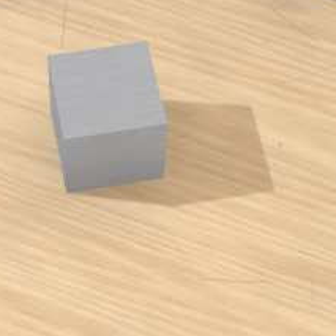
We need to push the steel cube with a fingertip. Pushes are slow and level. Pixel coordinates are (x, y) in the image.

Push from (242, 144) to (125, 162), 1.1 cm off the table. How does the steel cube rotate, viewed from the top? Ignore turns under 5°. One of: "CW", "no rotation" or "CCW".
CW
